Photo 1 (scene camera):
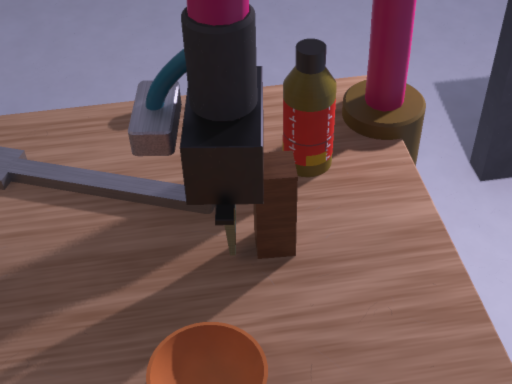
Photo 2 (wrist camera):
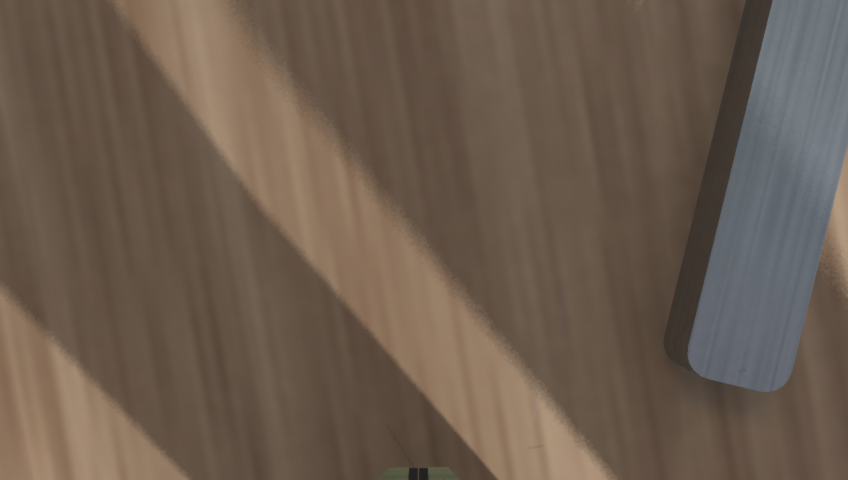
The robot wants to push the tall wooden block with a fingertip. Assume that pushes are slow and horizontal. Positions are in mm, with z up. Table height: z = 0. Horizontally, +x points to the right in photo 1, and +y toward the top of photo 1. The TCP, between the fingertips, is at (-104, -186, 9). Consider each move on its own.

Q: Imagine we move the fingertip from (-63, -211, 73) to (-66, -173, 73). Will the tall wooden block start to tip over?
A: Yes.

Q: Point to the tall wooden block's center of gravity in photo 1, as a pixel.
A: (274, 206)

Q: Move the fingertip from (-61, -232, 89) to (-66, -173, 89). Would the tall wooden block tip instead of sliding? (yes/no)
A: yes
